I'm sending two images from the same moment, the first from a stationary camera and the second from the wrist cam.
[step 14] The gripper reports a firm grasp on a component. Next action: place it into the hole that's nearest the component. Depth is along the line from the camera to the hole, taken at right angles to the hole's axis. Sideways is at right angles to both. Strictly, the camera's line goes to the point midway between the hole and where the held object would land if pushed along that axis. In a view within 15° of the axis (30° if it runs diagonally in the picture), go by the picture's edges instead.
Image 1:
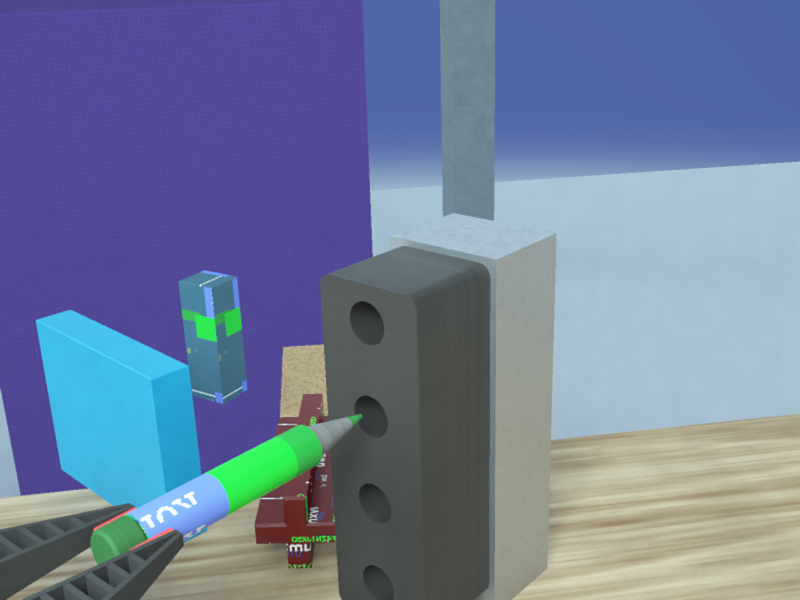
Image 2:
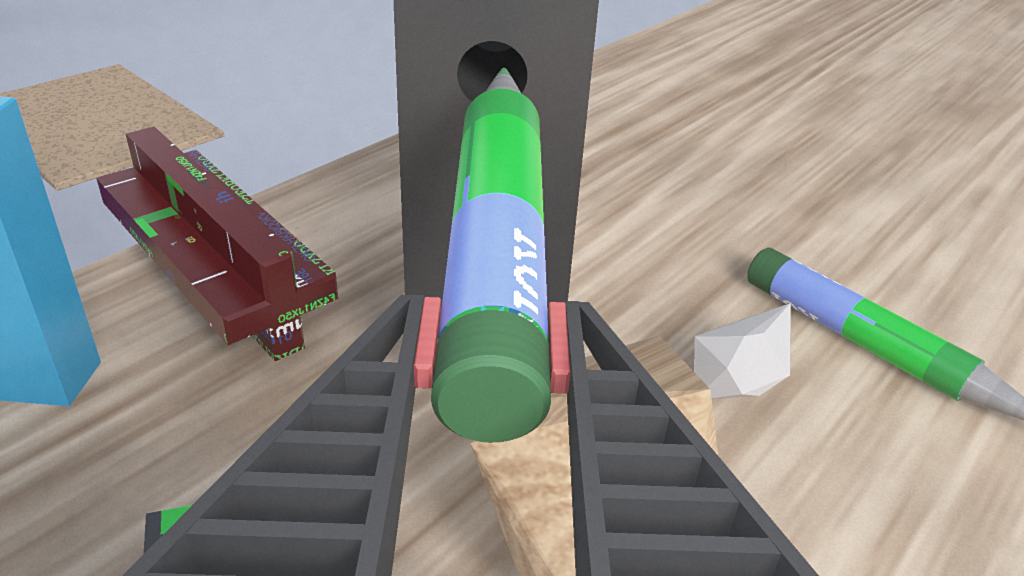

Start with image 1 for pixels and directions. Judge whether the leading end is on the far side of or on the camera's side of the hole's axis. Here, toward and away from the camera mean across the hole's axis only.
camera's side
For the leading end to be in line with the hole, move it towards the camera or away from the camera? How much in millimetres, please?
away, 5.1 mm
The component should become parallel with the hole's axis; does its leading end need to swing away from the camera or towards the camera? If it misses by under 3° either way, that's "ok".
ok
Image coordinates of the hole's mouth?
(370, 416)
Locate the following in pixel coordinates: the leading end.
(360, 416)
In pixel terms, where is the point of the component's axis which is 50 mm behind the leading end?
(261, 470)
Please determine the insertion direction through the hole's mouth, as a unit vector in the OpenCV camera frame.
[0.65, -0.28, 0.70]
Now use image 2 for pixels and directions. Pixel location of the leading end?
(504, 71)
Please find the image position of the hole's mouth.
(492, 75)
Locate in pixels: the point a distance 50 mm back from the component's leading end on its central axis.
(499, 174)
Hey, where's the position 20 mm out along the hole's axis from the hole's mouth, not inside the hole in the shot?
(490, 109)
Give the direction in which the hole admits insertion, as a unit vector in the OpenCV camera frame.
[0.01, -0.59, 0.81]
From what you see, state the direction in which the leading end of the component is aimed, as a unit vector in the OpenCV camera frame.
[0.01, -0.59, 0.81]
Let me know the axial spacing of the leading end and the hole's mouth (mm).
8.5 mm
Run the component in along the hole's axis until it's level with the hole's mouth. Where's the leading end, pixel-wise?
(504, 57)
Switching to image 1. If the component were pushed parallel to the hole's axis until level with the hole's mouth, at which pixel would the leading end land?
(375, 407)
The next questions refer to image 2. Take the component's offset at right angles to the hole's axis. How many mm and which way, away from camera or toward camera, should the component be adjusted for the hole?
4.7 mm away from the camera.
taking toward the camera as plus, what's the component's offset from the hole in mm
+4.7 mm
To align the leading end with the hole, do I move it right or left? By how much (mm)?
left, 2.8 mm
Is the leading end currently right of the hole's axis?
yes
